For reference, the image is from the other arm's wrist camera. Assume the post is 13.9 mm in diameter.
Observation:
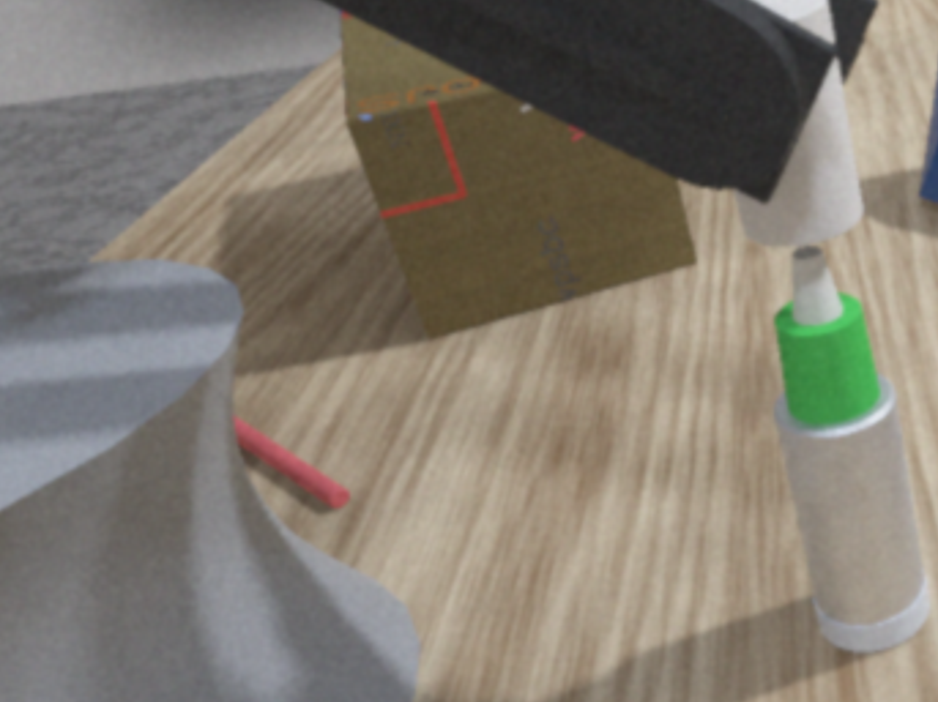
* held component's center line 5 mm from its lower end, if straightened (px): [797, 186]
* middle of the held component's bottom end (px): [803, 220]
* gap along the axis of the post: 4.2 mm
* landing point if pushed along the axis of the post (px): [808, 247]
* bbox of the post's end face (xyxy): [791, 245, 821, 259]
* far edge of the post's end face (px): [805, 246]
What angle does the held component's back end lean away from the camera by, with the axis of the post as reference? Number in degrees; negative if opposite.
-1.6
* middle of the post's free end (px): [806, 252]
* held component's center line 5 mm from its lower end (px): [796, 187]
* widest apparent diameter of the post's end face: 31 px
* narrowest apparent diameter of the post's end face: 13 px
